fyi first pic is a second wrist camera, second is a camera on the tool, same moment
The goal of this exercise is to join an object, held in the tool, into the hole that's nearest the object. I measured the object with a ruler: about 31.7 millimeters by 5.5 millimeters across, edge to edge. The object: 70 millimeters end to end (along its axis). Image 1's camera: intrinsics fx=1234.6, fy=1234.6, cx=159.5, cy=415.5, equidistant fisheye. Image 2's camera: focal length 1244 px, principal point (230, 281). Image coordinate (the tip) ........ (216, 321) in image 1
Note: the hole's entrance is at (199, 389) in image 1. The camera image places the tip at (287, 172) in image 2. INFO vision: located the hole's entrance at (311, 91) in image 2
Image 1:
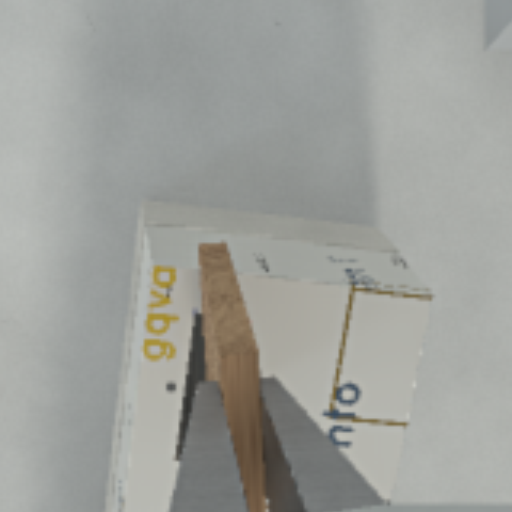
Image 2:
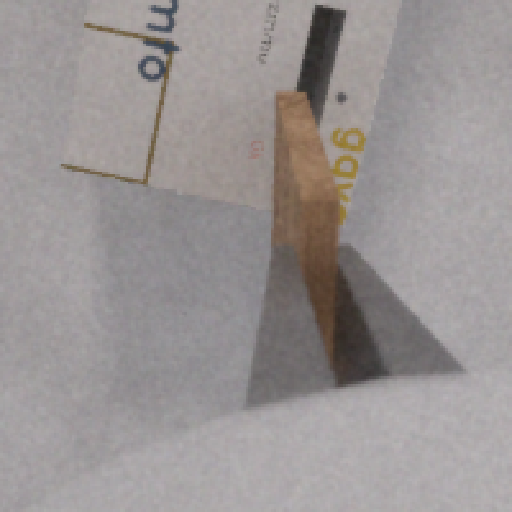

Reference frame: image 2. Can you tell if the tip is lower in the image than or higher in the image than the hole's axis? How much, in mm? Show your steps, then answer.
Tip at (287, 172), hole at (311, 91)
Gap along the axis ≈ 3.1 mm
Pushed straight in, it lands at (287, 168)
Its miss has a component of 77.1 px toward the bottom of the picture
Scale that way ≈ 5.07 px/mm
Offset = 77.1 / 5.07 = 15.2 mm
=> Lower, 15.2 mm
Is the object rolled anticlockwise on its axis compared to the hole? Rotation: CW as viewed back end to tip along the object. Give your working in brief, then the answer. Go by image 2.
Across its tip, its midline runs from (273, 172) to (301, 172)
Matched to the hole, that would run from (273, 169) to (301, 175)
So it's rolled about 11° anticlockwise
=> Yes
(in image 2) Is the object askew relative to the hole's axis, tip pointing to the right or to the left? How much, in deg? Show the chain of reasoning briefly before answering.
Tip at (287, 172)
50 mm back along its center line: (306, 259)
If it were straight, that would be at (297, 250)
The difference has a component of 9.1 px to the right
At about 6.41 px/mm, that's 9.1 / 6.41 = 1.4 mm
Its back end leans asin(1.4 / 50) = 2° that way, so its tip points to the left
=> Left, 2°
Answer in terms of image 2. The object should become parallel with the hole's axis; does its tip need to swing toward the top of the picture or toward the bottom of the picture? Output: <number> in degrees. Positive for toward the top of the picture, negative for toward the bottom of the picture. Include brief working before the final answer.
Tip at (287, 172)
50 mm back along its center line: (306, 259)
If it were straight, that would be at (297, 250)
The difference has a component of 9.0 px toward the bottom of the picture
At about 6.1 px/mm, that's 9.0 / 6.1 = 1.5 mm
Its back end leans asin(1.5 / 50) = 2° that way, so its tip points toward the top of the picture
=> -2
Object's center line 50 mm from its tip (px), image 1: (235, 410)
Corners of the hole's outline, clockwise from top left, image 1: (194, 312), (225, 315), (203, 463), (174, 460)
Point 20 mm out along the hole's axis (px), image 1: (207, 427)
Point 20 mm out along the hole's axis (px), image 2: (316, 111)
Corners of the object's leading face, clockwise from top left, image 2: (275, 91), (304, 91), (299, 249), (271, 249)
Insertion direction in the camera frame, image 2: [0.01, -0.33, 0.95]
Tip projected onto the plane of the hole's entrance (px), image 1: (215, 316)
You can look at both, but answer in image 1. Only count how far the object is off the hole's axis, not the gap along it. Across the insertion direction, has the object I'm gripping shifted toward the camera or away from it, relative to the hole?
It has shifted toward the camera.
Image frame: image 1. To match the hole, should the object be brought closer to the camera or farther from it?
Farther
